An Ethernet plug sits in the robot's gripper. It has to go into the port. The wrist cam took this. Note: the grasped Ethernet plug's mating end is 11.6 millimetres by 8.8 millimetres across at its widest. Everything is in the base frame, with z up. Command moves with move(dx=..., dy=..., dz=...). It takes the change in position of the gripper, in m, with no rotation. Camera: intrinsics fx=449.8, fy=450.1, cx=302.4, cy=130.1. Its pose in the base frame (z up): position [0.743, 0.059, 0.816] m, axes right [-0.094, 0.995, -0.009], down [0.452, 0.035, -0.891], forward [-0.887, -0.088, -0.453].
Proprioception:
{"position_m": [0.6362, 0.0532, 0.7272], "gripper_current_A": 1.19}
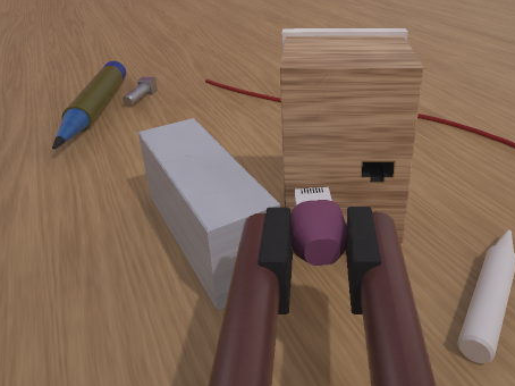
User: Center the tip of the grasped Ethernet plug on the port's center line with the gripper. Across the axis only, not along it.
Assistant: move(dx=-0.0018, dy=0.0246, dz=0.0016)
